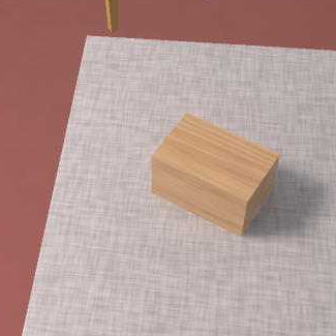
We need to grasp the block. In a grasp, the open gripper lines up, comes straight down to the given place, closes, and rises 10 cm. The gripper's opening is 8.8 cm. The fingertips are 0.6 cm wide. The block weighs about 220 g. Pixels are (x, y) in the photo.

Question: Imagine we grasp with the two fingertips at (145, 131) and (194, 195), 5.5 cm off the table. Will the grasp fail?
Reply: Yes
